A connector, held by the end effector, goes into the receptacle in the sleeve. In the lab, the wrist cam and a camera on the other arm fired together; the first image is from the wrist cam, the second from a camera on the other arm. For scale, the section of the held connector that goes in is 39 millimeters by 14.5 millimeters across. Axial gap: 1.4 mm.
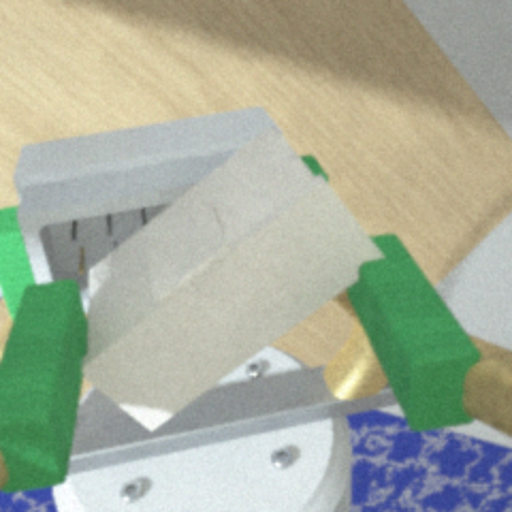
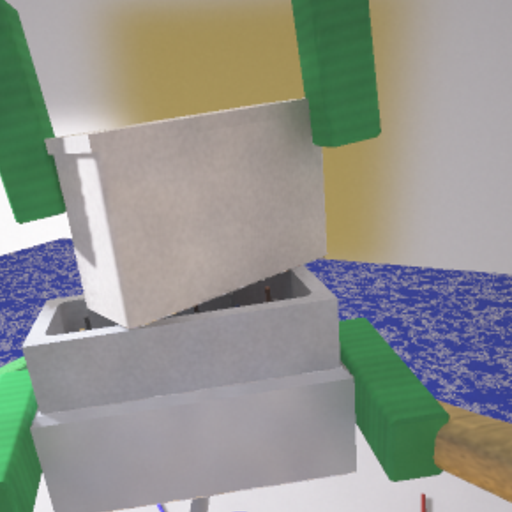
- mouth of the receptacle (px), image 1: [167, 244]
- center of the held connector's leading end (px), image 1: [203, 229]
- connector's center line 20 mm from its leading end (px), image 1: [224, 295]
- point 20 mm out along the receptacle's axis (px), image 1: [181, 311]
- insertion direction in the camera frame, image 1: [-0.17, -0.46, 0.87]
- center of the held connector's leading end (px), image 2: [213, 280]
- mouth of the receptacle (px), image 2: [176, 299]
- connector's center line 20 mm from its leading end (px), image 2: [196, 151]
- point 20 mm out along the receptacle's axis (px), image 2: [156, 169]
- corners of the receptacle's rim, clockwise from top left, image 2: [59, 302], [288, 267], [314, 295], [43, 337]
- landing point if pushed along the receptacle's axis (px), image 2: [214, 288]
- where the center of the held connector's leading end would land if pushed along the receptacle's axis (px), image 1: [202, 226]
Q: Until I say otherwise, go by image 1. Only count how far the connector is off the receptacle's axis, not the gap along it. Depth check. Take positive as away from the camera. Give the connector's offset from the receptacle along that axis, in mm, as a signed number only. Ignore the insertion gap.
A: -1.7
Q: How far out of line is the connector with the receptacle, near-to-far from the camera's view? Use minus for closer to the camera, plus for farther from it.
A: -1.7 mm
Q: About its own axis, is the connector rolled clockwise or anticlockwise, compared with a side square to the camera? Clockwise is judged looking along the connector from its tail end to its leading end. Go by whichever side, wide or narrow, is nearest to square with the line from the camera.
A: anticlockwise
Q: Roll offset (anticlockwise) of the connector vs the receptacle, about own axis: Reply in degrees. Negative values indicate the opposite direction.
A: 31
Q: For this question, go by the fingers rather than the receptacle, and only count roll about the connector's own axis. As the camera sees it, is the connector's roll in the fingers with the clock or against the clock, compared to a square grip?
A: against the clock
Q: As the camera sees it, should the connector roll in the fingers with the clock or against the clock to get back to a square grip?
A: with the clock
